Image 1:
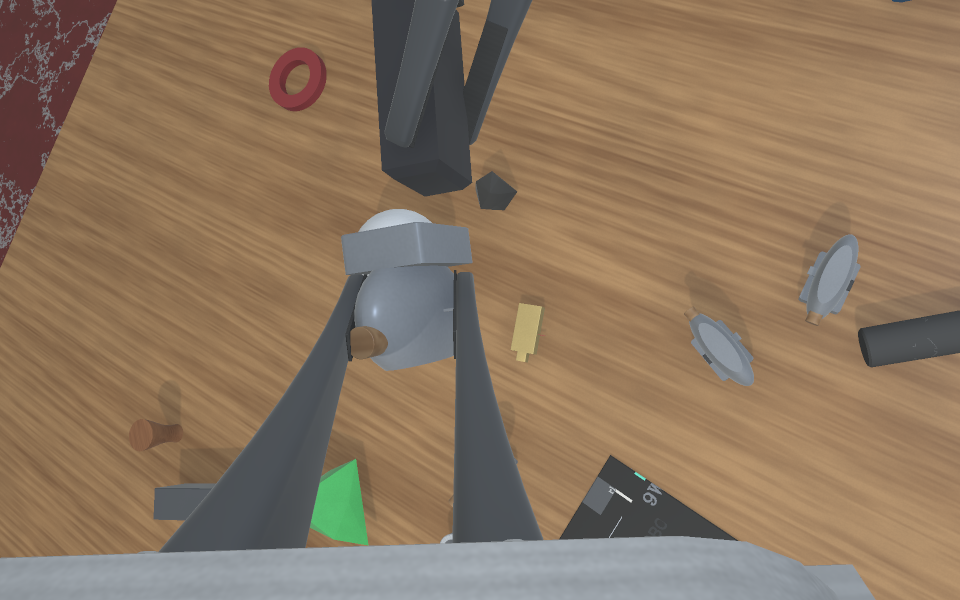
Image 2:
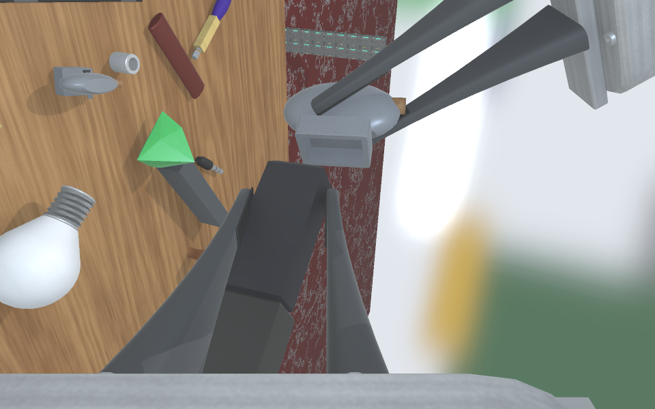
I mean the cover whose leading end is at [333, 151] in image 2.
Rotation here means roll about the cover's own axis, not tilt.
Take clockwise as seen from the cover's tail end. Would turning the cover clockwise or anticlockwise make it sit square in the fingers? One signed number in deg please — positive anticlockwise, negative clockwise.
-24
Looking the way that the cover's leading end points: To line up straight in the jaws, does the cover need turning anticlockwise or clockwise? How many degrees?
clockwise, 24 degrees
